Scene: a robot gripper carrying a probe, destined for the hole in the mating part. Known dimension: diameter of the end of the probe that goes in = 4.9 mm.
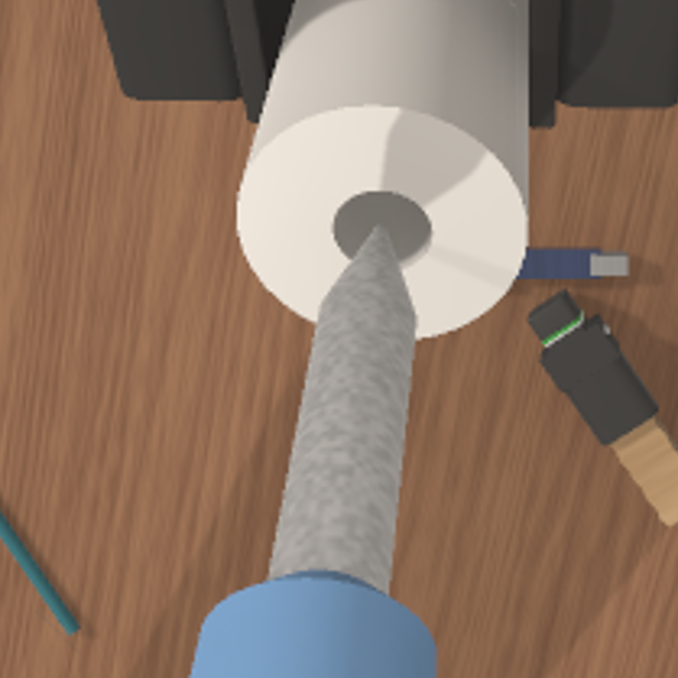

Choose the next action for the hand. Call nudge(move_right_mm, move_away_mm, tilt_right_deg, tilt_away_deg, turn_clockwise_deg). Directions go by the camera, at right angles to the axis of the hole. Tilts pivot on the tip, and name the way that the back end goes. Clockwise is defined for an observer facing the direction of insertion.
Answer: nudge(0.1, 0.1, 0, 0, 0)
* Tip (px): (380,231)
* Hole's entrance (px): (382,231)
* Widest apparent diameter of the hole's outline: 100 px
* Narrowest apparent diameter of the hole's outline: 79 px
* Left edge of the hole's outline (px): (332,224)
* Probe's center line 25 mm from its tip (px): (326,603)
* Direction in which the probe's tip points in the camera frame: [0.01, -0.66, 0.75]
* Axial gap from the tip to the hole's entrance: 0.2 mm
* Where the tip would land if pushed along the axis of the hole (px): (380,229)
